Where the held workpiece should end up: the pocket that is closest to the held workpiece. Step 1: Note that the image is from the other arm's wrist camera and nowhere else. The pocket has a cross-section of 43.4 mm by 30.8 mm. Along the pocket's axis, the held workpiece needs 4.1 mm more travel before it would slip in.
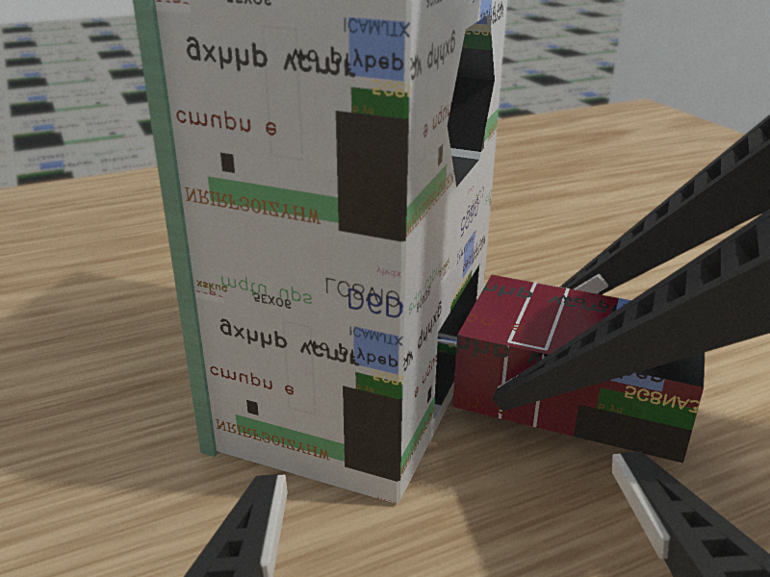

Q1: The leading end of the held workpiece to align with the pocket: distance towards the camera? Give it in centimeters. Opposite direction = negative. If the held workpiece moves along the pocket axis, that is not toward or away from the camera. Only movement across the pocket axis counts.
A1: 0.18
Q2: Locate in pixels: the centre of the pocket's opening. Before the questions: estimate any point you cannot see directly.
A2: [457, 338]
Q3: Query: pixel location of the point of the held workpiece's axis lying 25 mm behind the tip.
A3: [554, 355]
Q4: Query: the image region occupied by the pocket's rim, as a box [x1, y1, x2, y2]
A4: [433, 263, 479, 420]
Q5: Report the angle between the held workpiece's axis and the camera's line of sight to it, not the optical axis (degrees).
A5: 79
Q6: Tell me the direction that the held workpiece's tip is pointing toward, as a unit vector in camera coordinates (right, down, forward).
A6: [-0.93, -0.19, 0.31]
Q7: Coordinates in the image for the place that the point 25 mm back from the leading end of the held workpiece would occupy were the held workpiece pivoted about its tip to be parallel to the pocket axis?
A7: [554, 355]
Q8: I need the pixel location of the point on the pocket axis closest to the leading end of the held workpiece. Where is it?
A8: [470, 341]
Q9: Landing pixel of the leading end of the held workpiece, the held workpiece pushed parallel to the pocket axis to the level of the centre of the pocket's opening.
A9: [459, 335]
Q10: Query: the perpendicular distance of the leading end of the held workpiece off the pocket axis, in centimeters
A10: 0.22
